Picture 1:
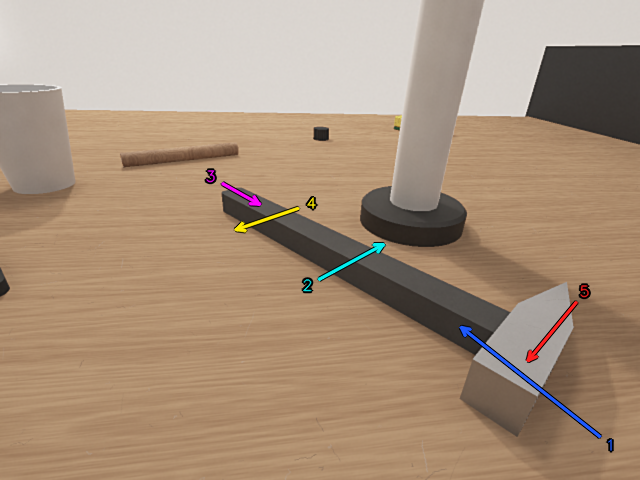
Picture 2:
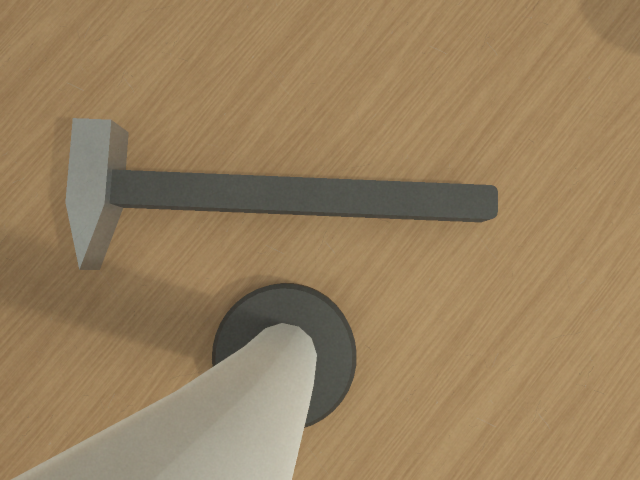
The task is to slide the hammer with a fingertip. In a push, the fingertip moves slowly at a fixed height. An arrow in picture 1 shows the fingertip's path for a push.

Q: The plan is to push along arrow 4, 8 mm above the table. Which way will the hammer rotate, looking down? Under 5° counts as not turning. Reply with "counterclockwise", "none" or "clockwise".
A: counterclockwise

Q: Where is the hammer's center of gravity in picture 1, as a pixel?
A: [484, 328]
